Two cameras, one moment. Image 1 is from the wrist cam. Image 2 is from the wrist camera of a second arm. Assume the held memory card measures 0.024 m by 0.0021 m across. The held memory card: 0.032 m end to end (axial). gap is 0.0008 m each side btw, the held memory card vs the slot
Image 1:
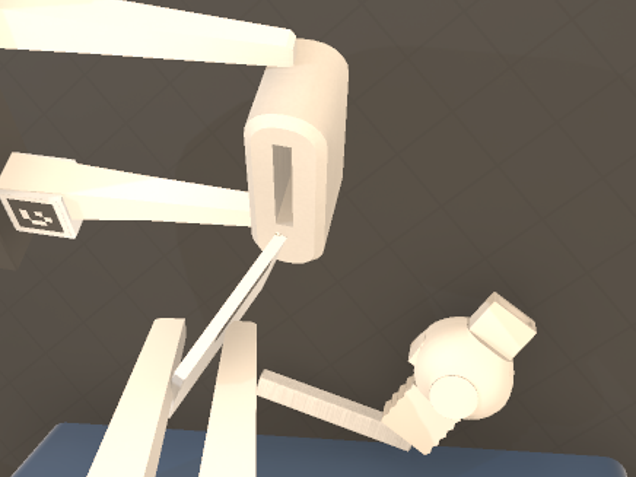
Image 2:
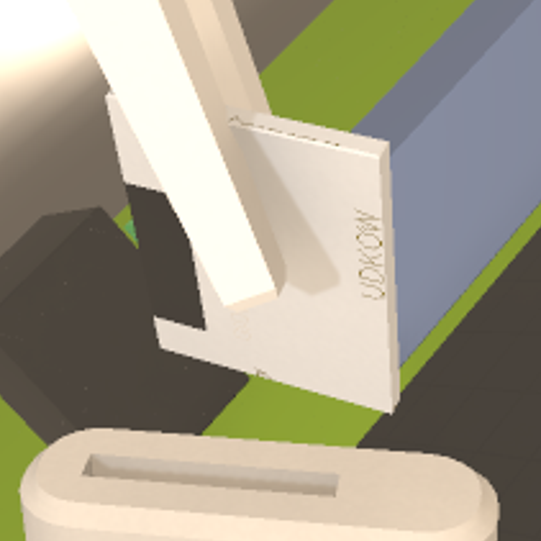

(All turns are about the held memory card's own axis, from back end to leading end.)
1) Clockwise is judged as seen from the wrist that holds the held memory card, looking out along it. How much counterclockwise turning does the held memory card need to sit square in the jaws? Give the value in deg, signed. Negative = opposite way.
16
